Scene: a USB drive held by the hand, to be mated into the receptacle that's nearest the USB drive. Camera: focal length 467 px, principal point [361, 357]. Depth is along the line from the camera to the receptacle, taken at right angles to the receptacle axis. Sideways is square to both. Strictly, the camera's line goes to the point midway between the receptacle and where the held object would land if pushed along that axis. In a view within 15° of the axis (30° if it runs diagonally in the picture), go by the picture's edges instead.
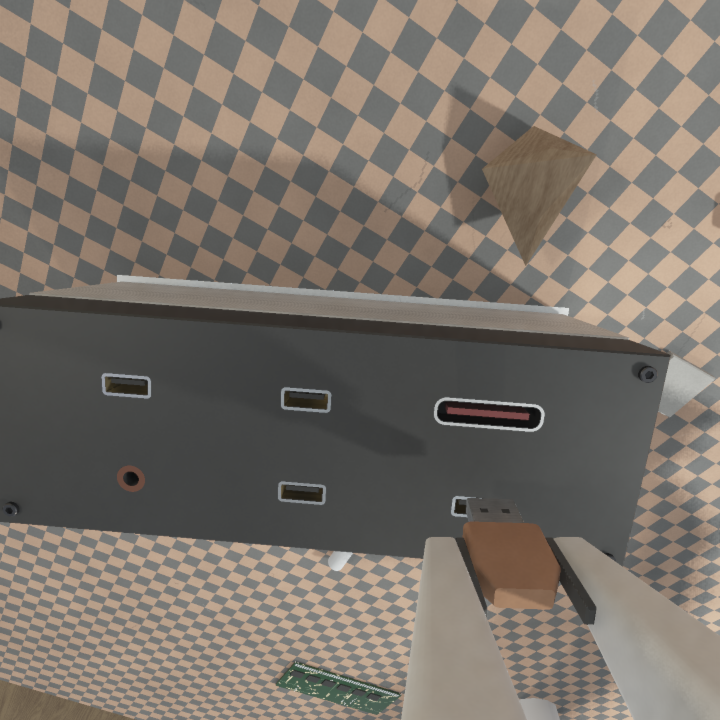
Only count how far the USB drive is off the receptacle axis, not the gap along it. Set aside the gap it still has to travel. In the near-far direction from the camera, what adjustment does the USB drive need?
Move it farther from the camera.

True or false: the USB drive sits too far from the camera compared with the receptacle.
False

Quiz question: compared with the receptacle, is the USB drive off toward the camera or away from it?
Toward it

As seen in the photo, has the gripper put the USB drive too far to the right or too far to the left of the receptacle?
It has put it too far to the right.

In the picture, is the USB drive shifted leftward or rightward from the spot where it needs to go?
It's shifted rightward.

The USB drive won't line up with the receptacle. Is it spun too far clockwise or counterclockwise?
It's spun 4° too far counterclockwise.

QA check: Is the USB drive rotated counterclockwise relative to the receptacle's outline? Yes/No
Yes

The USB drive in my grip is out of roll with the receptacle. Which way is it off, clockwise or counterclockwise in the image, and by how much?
Counterclockwise, by 4°.

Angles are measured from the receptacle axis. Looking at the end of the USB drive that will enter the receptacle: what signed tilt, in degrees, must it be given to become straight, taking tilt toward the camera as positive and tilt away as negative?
-2°

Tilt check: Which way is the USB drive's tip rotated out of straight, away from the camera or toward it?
The tip is rotated 2° toward the camera.
